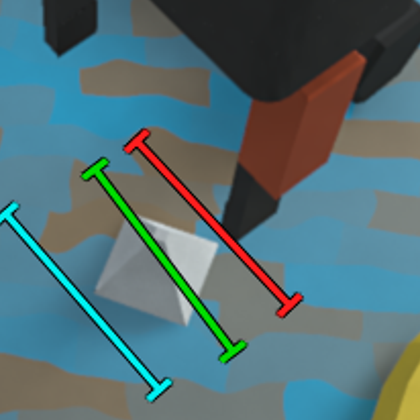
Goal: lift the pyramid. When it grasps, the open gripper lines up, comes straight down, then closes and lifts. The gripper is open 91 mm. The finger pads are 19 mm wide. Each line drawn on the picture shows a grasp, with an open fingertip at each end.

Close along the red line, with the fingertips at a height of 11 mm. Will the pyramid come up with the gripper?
No.
